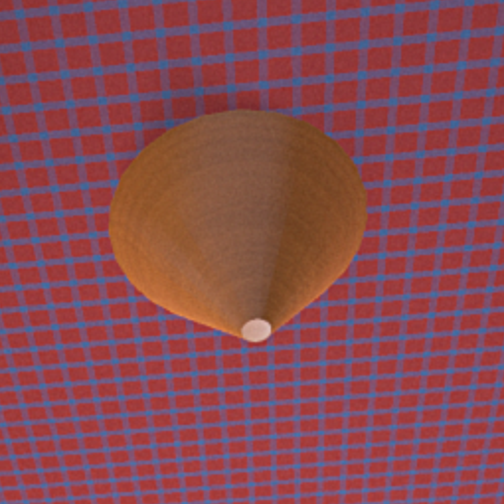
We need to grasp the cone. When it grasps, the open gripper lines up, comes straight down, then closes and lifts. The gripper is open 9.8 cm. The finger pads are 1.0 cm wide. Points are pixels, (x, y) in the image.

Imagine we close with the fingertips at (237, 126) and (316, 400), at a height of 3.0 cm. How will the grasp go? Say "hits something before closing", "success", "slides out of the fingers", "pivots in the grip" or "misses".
slides out of the fingers
